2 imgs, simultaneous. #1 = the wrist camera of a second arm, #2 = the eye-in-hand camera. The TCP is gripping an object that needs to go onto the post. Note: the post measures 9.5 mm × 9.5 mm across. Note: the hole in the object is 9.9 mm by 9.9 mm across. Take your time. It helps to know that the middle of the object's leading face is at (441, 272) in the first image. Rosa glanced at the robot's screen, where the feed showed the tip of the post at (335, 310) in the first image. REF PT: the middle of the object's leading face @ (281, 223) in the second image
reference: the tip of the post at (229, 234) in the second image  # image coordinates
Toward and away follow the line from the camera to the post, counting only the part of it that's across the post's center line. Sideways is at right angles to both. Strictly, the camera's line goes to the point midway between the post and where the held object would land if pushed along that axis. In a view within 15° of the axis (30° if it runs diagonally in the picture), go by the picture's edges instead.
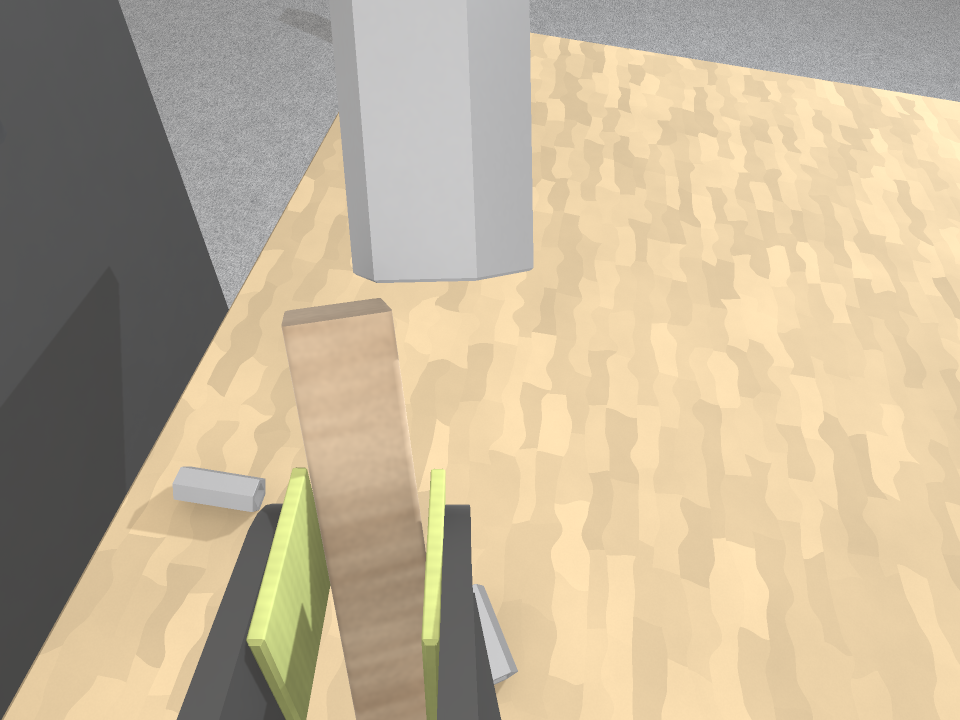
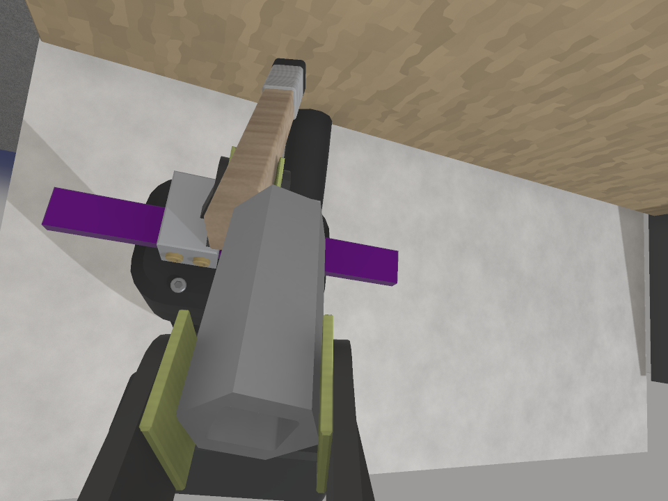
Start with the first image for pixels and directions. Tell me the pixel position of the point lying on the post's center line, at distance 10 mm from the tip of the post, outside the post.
(317, 200)
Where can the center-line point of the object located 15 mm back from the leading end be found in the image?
(433, 120)
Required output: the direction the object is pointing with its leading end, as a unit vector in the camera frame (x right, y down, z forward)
[0.04, 0.97, 0.25]
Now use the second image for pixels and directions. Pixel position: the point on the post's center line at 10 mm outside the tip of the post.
(216, 267)
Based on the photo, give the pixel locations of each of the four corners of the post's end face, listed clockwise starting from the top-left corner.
(203, 214), (249, 218), (253, 252), (210, 248)
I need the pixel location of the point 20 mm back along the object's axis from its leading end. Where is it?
(270, 300)
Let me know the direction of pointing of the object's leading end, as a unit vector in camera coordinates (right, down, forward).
[0.00, -0.68, 0.73]
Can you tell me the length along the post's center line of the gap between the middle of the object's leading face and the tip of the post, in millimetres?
1.6
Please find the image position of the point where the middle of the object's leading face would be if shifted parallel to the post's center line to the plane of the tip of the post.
(282, 218)
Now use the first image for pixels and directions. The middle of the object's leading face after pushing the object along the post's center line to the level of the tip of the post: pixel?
(443, 288)
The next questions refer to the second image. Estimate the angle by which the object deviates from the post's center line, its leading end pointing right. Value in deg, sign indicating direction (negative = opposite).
-4
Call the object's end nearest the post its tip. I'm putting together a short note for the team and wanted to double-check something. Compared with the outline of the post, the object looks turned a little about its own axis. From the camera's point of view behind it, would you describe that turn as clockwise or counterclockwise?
Clockwise
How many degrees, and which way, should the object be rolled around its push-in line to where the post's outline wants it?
23° counterclockwise.
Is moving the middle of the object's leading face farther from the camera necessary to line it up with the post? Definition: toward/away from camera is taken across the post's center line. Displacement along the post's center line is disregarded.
Yes
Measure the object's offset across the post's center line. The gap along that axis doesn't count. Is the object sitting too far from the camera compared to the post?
No
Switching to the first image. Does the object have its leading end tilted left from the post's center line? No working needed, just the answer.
Yes
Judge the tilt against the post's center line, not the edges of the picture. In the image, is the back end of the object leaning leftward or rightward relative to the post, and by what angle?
Rightward, 4°
